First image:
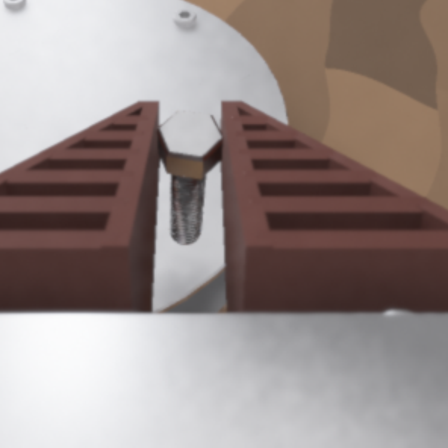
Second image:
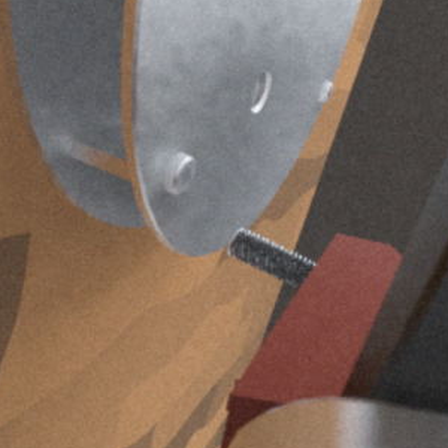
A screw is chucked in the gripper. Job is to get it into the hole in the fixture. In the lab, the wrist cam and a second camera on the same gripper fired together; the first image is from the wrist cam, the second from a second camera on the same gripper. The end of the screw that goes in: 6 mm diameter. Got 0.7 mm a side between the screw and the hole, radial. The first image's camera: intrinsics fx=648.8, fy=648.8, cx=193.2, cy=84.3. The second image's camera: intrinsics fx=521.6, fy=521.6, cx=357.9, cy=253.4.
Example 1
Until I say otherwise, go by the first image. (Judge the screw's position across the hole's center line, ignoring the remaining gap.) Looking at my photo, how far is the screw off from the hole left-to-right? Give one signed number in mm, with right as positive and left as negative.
+14 mm
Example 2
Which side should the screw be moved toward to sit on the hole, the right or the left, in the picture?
left
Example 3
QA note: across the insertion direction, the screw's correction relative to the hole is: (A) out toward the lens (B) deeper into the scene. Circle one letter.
B
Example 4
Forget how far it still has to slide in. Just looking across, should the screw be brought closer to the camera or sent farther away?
farther away
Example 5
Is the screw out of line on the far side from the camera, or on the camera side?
On the camera side, 26 mm.
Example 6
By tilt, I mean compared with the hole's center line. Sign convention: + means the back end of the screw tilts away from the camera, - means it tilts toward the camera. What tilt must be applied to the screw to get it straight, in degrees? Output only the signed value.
+3
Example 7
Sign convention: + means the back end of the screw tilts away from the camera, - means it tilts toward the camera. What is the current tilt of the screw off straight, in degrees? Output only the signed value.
-3
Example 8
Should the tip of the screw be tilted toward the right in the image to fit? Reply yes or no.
yes
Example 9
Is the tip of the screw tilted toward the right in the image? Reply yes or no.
no
